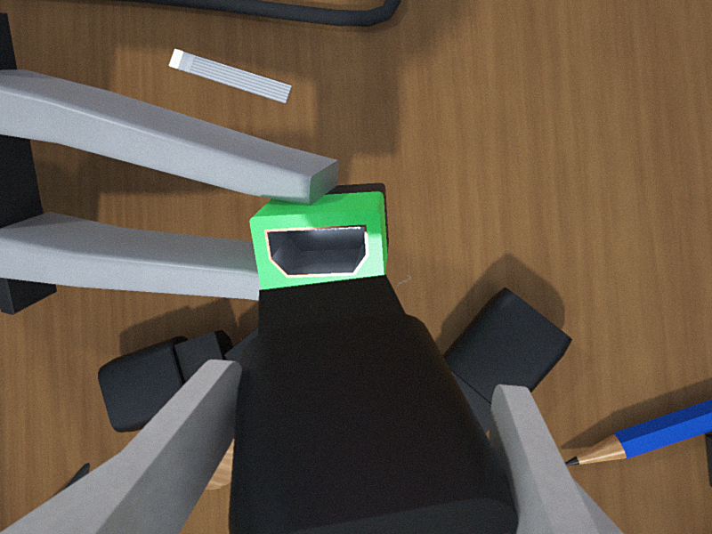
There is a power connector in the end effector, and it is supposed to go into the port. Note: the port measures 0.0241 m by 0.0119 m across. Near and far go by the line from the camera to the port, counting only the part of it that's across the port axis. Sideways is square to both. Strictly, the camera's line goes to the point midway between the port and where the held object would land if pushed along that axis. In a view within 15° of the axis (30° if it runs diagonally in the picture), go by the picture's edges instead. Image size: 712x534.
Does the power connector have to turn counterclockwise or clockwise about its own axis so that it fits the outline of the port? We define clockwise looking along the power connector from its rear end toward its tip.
counterclockwise

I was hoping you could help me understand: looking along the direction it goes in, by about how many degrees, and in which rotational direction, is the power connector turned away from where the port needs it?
2° clockwise

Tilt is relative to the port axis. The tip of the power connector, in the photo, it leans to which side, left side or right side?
left
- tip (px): [325, 308]
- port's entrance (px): [317, 252]
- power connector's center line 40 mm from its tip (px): [362, 472]
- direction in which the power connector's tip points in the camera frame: [-0.17, -0.42, 0.89]
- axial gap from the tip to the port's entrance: 29.4 mm
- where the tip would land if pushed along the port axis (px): [344, 254]
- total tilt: 16 degrees
